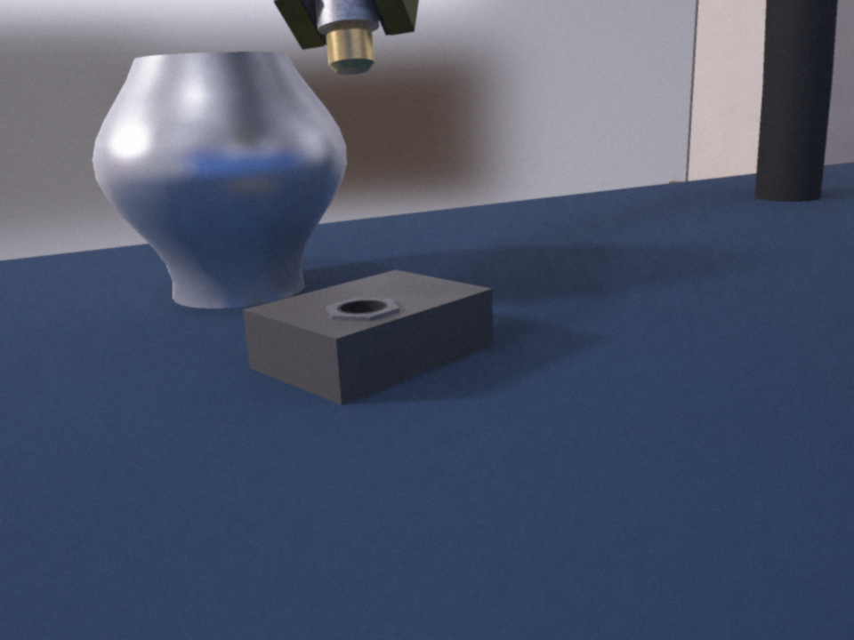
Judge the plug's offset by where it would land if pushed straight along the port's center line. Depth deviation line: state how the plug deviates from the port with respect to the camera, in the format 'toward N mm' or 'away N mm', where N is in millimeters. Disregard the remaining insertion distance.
away 8 mm
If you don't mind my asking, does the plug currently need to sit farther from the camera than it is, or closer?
closer
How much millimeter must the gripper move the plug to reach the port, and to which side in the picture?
2 mm to the left
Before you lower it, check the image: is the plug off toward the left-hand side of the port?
No
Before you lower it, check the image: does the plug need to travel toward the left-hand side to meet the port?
Yes
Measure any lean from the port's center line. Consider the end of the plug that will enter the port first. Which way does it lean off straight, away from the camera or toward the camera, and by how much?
Toward the camera, 11°
